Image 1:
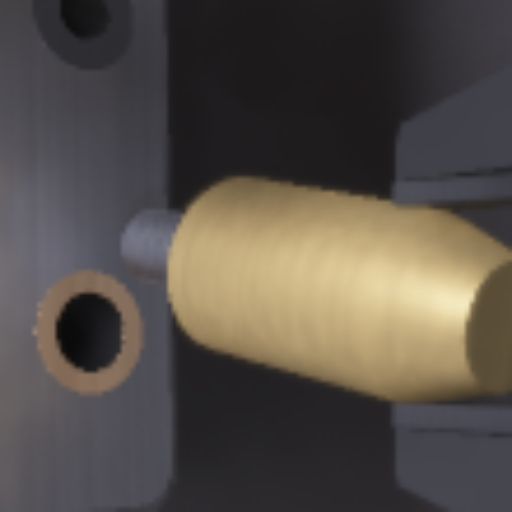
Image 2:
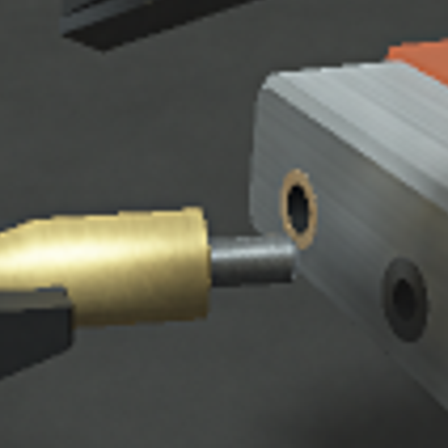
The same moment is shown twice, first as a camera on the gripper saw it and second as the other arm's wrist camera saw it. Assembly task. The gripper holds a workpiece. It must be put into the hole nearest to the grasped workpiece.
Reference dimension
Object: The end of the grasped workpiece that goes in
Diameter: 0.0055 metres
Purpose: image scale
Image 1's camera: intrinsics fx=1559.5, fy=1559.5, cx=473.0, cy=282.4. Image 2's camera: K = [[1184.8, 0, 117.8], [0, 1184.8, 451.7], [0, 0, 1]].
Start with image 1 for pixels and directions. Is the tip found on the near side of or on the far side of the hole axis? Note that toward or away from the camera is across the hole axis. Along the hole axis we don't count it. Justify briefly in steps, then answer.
Image 1: tip at (145, 243), hole at (90, 331)
Image 2: tip at (296, 258), hole at (298, 209)
Let g be the gap along the axis, d the offset away from image 1's camera, and s the offset downward in image 1
s ≈ -6.0 mm
In image 1 it looks 4.6 mm out along the axis: 0.55 g + 0.84 d + 0.04 s = 4.6
In image 2 it looks 0.8 mm out along the axis: 0.9 g + 0.14 d + 0.42 s = 0.8
Solving: g = 3.1 mm, d = 3.7 mm
So: far side
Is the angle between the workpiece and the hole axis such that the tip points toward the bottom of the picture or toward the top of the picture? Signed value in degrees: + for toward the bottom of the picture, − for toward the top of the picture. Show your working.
Tip at (145, 243)
30 mm back along its center line: (433, 309)
If it were straight, that would be at (429, 198)
The difference has a component of 110.4 px toward the bottom of the picture
At about 16.11 px/mm, that's 110.4 / 16.11 = 6.9 mm
Its tail end leans asin(6.9 / 30) = 13° that way, so its tip points toward the top of the picture
So: -13
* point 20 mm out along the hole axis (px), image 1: (260, 315)
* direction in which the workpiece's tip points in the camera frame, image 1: [-0.74, -0.15, 0.66]
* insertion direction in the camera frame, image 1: [-0.73, 0.08, 0.68]
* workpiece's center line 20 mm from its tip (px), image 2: (122, 270)
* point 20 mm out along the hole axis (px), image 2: (138, 232)
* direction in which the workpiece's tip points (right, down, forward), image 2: [0.99, -0.08, 0.08]
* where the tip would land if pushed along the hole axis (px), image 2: (321, 254)
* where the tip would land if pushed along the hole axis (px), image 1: (121, 247)
